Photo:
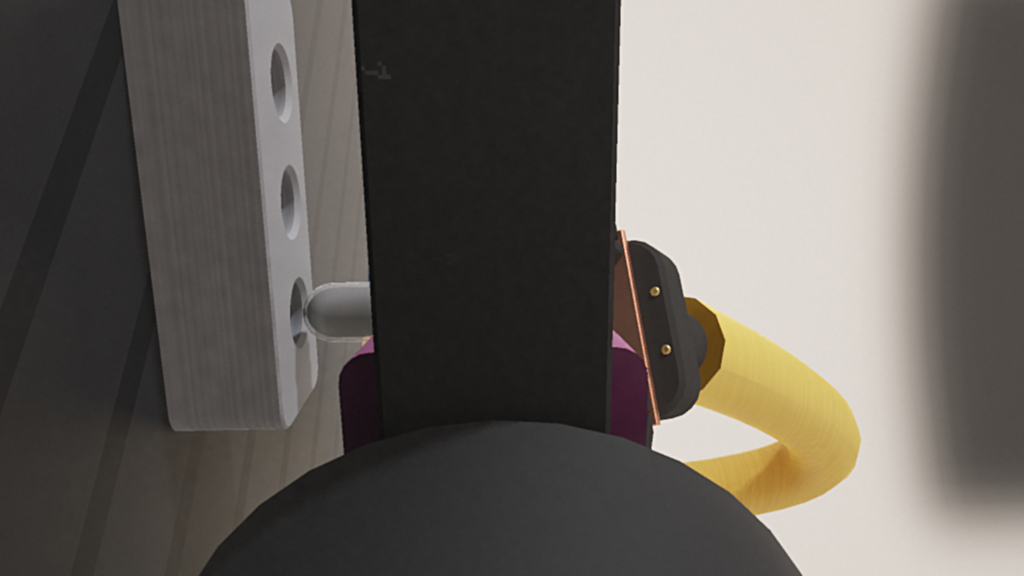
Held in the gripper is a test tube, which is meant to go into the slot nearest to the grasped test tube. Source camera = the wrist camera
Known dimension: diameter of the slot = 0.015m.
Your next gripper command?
It's lined up and straight, so push it straight in.
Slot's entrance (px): [299, 313]
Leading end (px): [304, 312]
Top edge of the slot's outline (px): [299, 282]
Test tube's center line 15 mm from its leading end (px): [366, 311]
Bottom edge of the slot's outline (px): [299, 343]
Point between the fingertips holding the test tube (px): [492, 302]
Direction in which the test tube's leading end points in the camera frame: [-1.00, 0.02, -0.03]
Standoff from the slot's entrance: 1.1 mm
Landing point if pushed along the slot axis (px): [299, 313]
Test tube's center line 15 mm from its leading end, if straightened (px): [365, 312]
